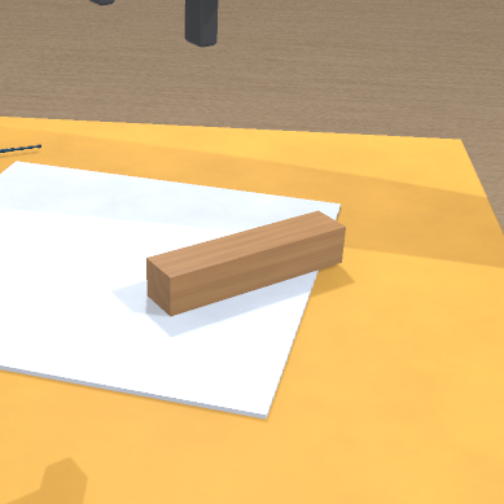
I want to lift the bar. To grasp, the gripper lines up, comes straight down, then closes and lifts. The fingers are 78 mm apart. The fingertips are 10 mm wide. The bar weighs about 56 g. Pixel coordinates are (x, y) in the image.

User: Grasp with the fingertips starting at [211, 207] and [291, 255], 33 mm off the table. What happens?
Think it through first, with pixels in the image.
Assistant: Way in: clear.
Between the pads: nothing. They close 7 mm short of it.
Answer: The fingers miss it, and close on air.
